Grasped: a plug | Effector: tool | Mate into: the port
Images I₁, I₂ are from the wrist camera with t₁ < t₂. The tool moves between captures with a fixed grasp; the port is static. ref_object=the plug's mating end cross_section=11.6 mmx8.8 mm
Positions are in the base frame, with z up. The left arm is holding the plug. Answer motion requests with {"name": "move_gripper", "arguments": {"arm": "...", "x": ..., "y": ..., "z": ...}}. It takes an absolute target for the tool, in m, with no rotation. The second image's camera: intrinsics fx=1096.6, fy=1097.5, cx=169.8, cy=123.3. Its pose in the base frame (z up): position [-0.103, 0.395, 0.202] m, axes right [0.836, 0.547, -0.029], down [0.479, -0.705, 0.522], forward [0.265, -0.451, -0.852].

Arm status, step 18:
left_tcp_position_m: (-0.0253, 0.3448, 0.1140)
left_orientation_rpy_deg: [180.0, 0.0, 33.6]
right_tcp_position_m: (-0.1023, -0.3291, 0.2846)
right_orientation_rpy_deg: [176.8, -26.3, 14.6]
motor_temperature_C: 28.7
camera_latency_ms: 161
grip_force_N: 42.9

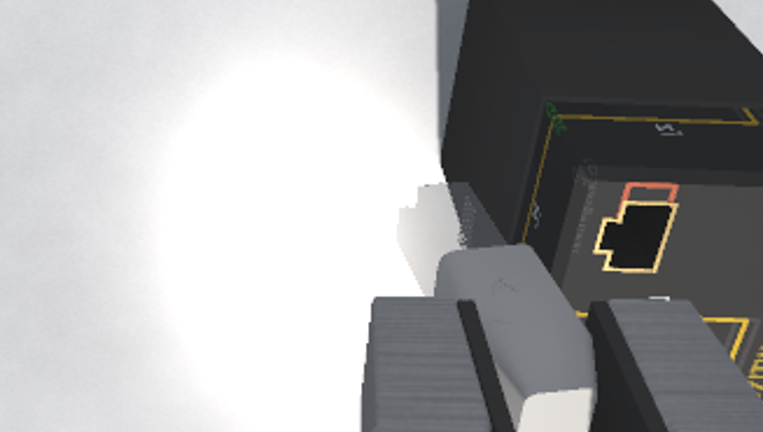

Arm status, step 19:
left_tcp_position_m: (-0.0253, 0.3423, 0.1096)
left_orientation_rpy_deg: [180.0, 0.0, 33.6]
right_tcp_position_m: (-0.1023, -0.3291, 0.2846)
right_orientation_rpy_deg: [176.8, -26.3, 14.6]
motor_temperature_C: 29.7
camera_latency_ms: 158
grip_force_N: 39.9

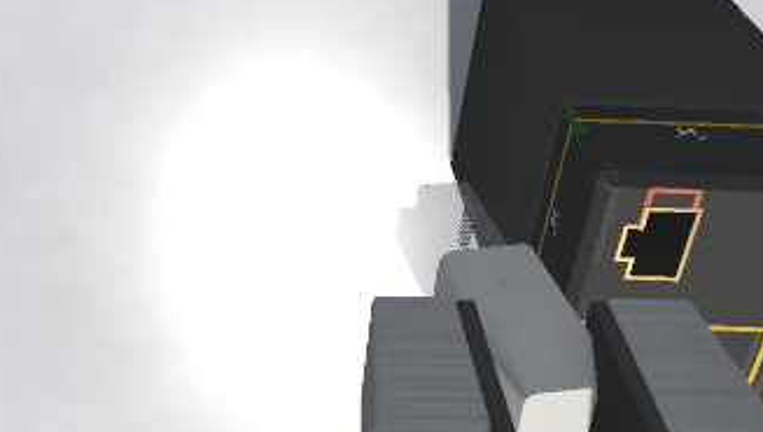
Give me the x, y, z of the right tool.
(-0.1023, -0.3291, 0.2846)
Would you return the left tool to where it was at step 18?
{"name": "move_gripper", "arguments": {"arm": "left", "x": -0.0253, "y": 0.3448, "z": 0.1140}}
